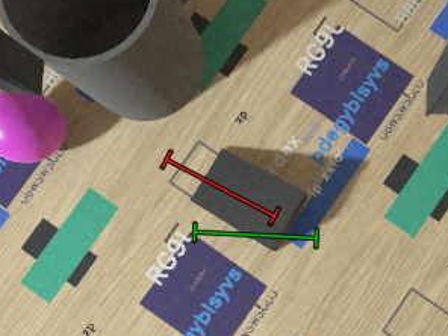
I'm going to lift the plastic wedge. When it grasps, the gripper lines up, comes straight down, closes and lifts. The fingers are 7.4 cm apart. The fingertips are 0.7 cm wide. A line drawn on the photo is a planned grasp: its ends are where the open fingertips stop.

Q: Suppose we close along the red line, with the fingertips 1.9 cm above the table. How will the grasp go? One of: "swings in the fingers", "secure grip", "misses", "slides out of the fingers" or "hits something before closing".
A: hits something before closing
